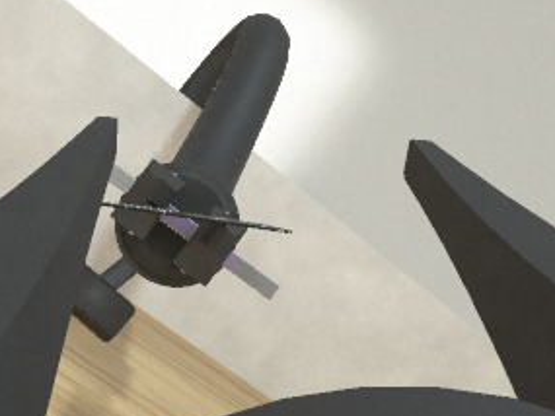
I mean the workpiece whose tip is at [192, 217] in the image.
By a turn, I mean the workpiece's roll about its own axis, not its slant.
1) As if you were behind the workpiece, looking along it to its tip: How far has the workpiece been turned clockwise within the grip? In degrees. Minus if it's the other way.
28
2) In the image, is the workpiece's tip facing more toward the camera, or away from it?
toward
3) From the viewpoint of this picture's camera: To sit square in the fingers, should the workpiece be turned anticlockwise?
no
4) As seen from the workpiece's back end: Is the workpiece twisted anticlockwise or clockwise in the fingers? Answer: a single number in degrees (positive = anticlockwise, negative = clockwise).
-28
